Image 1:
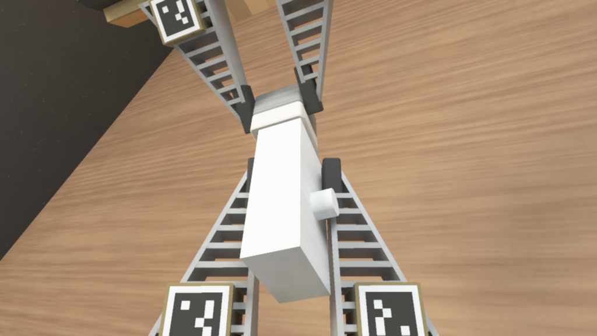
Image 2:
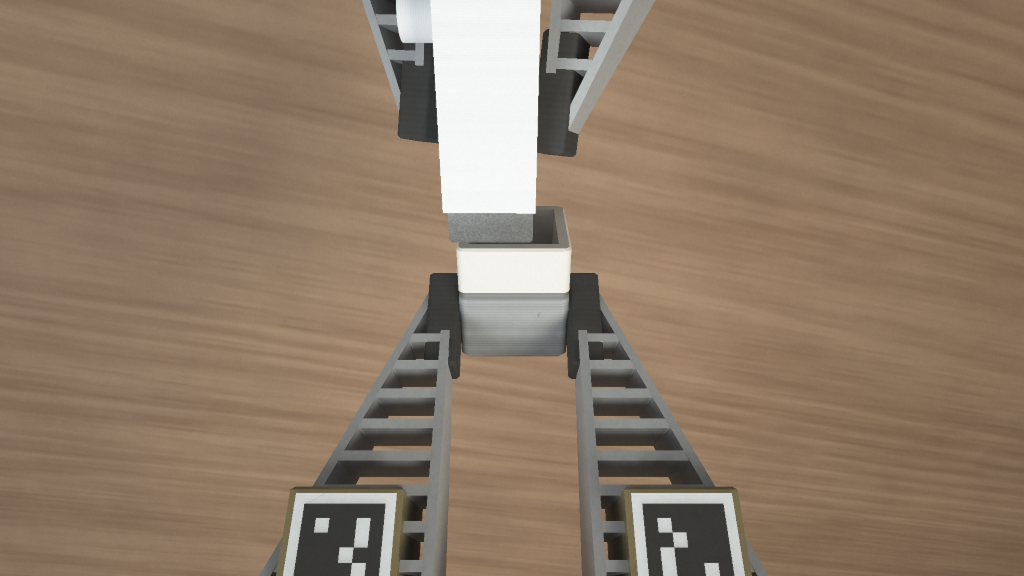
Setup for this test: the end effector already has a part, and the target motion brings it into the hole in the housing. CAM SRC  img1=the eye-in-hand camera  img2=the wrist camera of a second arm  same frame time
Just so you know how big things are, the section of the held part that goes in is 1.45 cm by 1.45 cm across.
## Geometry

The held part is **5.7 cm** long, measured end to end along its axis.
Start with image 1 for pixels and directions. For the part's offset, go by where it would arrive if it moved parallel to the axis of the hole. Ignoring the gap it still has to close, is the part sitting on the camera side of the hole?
Yes

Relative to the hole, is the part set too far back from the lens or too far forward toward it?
Too far forward toward the lens, 3 mm.

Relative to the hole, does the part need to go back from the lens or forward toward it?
Back from the lens, 3 mm.

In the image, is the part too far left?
No

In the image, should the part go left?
Yes

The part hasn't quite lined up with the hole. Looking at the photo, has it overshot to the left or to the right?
It has overshot to the right.

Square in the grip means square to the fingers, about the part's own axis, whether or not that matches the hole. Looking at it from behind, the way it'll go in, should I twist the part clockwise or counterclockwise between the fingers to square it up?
clockwise
